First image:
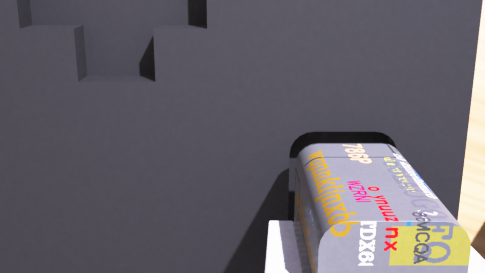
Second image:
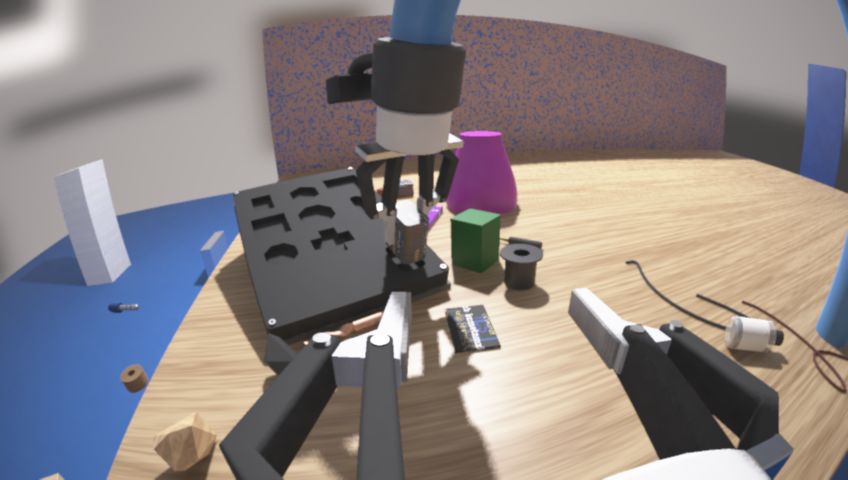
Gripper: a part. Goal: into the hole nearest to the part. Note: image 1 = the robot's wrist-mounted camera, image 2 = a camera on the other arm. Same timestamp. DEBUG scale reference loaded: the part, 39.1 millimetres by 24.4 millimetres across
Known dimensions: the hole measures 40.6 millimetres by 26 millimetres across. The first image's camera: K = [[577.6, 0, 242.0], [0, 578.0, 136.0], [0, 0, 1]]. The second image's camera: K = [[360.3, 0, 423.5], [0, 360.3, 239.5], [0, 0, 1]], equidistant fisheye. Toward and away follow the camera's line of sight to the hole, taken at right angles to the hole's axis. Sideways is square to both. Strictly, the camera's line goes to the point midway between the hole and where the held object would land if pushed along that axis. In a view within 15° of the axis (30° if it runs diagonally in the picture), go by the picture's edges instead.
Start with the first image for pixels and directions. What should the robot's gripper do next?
It's lined up and straight, so guide it straight in.
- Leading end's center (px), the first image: (345, 222)
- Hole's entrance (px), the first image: (340, 210)
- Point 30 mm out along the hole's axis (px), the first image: (364, 271)
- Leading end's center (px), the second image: (405, 250)
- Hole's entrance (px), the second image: (404, 256)
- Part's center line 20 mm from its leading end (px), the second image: (406, 232)
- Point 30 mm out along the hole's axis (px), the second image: (406, 230)
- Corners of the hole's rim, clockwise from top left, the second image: (383, 248), (406, 241), (427, 264), (403, 272)
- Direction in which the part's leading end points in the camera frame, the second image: [-0.08, 0.81, 0.58]
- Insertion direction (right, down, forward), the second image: [-0.08, 0.81, 0.58]
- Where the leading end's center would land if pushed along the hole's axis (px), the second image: (404, 256)
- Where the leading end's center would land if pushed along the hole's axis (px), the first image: (340, 209)
